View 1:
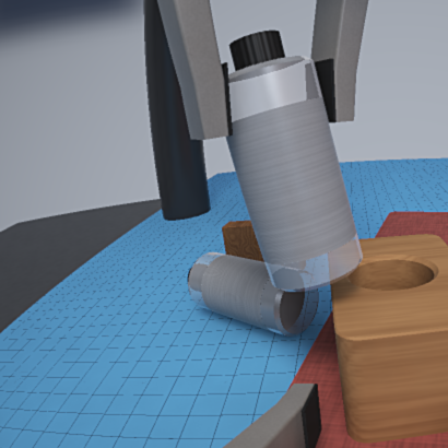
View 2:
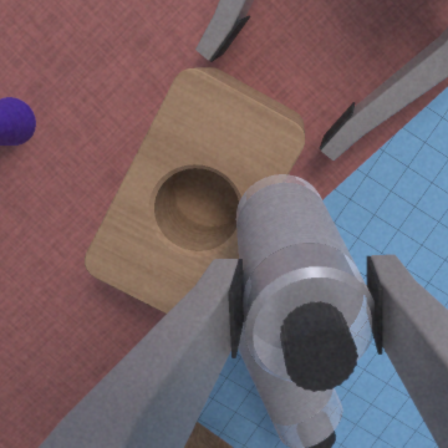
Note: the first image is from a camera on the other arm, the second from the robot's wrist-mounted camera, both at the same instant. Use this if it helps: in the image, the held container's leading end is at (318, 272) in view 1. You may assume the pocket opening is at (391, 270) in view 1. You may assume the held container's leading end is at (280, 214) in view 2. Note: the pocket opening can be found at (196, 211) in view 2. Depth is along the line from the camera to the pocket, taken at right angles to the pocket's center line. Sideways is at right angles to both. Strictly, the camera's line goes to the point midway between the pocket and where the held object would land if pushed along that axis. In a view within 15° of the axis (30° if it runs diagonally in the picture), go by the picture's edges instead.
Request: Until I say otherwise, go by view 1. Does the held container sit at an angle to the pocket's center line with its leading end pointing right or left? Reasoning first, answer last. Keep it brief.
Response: Leading end at (318, 272)
50 mm back along its center line: (281, 146)
If it were straight, that would be at (307, 141)
The difference has a component of 26.1 px left
At about 2.78 px/mm, that's 26.1 / 2.78 = 9.4 mm
Its rear end leans asin(9.4 / 50) = 11° that way, so its leading end points right
Final answer: Right
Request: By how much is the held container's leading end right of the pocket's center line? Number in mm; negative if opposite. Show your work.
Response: Leading end at (318, 272), pocket at (391, 270)
Gap along the axis ≈ 10.2 mm
Pushed straight in, it lands at (320, 296)
Its miss has a component of 72.0 px left
Scale that way ≈ 2.39 px/mm
Offset = 72.0 / 2.39 = 30.1 mm
Final answer: -30.1
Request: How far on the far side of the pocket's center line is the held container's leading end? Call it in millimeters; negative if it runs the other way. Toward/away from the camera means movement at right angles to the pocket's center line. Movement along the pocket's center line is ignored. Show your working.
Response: View 1: leading end at (318, 272), pocket at (391, 270)
View 2: leading end at (280, 214), pocket at (196, 211)
Let g be the gap along the axis, d the offset away from view 1's camera, and s the offset to the right in view 1
s ≈ -30.1 mm
In view 1 it looks 0.4 mm out along the axis: 0.93 g + 0.37 d + 0.03 s = 0.4
In view 2 it looks -17.9 mm out along the axis: 0.34 g + 0.94 d + 0.04 s = -17.9
Solving: g = 9.9 mm, d = -21.3 mm
Final answer: -21.3
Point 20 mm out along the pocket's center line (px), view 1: (389, 227)
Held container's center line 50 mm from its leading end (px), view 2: (297, 275)
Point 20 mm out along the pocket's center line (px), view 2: (186, 226)
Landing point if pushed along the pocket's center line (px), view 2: (281, 207)
